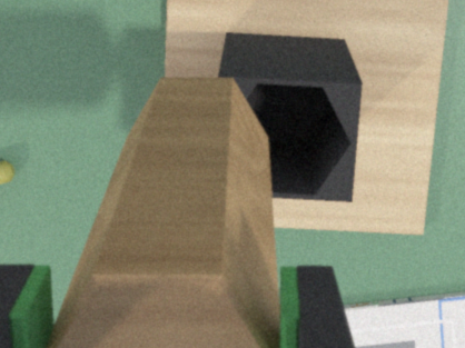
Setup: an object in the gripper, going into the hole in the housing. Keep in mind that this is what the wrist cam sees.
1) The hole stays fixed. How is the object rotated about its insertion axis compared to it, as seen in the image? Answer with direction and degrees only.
counterclockwise 2.8 degrees
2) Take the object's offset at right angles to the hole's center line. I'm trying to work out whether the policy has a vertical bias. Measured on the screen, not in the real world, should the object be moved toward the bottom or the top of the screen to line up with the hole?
Bottom
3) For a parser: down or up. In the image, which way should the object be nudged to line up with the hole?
down
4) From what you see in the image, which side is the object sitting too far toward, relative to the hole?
The left
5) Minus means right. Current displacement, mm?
22.2 mm
